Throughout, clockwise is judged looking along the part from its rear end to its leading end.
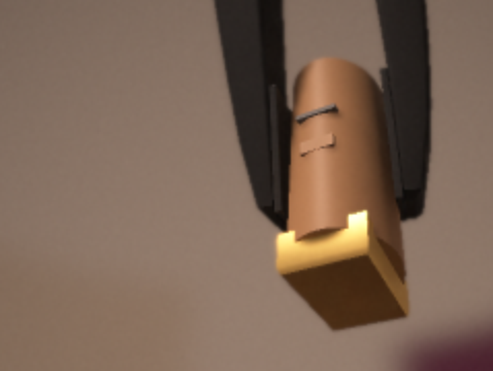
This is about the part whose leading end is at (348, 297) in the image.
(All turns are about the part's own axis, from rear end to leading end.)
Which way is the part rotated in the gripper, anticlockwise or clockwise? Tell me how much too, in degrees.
12° clockwise

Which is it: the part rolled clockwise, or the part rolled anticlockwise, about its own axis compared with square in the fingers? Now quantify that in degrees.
12° clockwise
